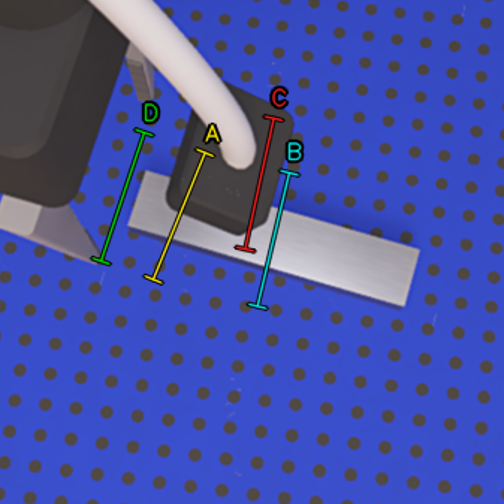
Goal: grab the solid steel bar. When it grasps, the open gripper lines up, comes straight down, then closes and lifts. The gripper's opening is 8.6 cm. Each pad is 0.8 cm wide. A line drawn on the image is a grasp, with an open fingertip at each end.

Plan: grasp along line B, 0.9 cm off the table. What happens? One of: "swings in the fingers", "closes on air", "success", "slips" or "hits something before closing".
success
